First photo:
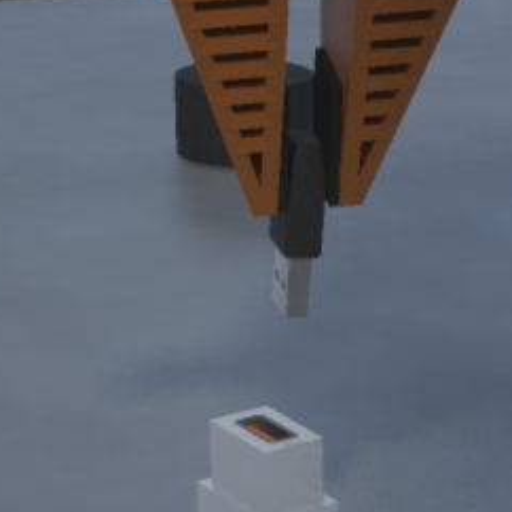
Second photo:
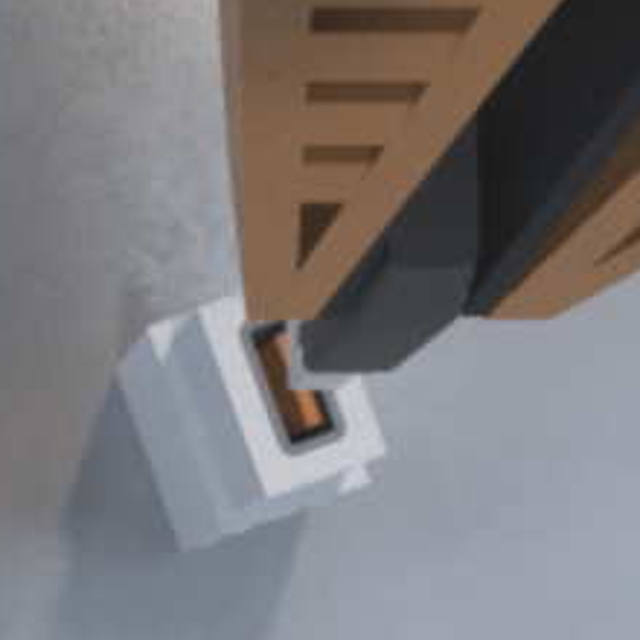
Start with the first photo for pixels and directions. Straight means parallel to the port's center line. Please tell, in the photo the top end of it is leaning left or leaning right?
right
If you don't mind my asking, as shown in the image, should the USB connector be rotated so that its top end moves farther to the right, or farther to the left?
Its top end should move 5° farther to the left.
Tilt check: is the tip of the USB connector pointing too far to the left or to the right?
left
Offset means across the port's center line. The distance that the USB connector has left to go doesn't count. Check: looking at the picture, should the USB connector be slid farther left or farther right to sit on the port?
Farther left
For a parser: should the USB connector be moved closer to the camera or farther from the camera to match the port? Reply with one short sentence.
It should be moved closer to the camera.
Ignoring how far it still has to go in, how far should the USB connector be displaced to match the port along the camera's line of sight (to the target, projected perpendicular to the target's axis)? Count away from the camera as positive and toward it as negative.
-0.6 mm
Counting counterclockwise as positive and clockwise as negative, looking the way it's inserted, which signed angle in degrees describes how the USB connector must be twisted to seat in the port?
20°
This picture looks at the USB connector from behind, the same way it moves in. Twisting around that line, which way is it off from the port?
Clockwise.
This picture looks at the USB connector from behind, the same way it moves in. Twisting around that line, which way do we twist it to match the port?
Counterclockwise.
